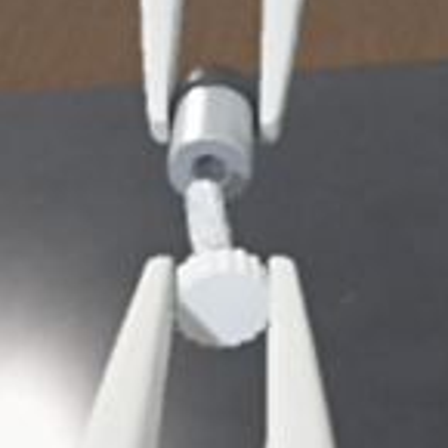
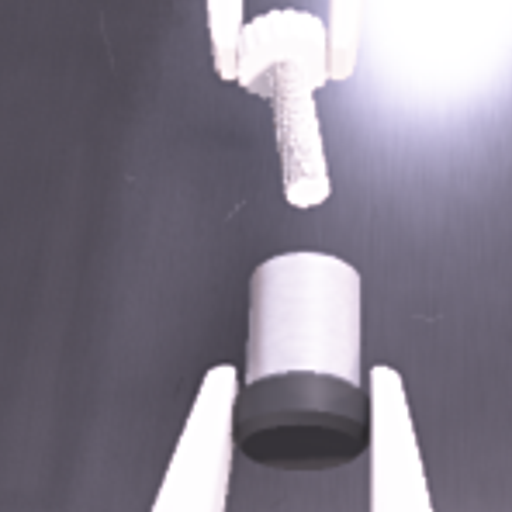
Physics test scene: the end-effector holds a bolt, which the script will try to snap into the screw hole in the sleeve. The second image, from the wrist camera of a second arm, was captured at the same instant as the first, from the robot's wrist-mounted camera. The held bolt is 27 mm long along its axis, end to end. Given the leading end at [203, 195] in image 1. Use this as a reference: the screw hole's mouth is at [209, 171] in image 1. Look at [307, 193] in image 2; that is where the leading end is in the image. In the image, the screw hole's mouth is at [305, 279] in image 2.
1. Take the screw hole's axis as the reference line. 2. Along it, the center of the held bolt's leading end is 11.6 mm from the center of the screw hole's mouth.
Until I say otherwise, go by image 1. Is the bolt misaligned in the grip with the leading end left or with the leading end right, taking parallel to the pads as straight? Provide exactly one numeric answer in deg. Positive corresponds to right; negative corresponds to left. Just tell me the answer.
-9

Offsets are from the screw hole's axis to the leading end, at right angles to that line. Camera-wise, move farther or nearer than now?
Farther

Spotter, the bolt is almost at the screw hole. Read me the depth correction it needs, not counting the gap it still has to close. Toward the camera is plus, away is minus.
-3.3 mm

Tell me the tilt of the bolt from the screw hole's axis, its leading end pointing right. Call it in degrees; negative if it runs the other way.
-9

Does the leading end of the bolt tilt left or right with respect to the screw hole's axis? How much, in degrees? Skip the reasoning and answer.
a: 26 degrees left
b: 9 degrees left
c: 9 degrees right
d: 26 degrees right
b

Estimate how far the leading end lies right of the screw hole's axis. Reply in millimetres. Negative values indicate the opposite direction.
-0.5

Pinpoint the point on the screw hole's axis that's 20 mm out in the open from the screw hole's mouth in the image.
[202, 244]

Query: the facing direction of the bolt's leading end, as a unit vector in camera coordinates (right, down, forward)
[-0.14, -0.53, 0.84]

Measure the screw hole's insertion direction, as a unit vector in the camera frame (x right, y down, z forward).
[0.02, -0.53, 0.85]

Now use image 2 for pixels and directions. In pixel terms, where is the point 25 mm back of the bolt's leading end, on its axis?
[283, 56]

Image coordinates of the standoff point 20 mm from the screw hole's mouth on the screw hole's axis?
[308, 158]

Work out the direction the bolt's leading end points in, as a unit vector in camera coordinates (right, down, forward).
[0.16, 0.83, -0.54]

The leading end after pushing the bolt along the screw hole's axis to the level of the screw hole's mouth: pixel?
[305, 266]

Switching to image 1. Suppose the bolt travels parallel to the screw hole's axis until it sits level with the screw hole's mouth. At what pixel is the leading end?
[208, 155]
